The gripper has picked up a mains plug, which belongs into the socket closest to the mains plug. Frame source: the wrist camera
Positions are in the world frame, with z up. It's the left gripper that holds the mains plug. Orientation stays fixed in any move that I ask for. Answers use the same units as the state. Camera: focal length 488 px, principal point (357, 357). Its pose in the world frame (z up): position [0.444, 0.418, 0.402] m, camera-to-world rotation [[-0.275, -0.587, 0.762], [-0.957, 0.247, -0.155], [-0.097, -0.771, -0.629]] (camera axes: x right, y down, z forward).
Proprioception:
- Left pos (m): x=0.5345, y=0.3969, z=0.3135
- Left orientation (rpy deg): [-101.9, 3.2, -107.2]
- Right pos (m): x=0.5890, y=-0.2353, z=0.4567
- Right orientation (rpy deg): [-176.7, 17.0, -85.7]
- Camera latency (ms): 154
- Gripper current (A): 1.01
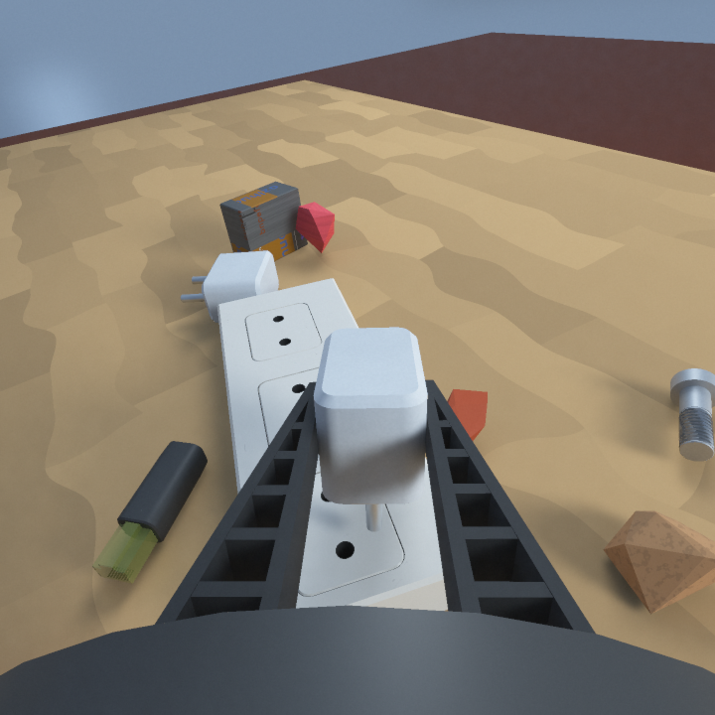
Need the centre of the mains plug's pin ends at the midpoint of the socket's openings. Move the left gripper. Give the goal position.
x=0.5346, y=0.4087, z=0.3097
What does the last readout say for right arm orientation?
[-176.7, 17.0, -85.7]
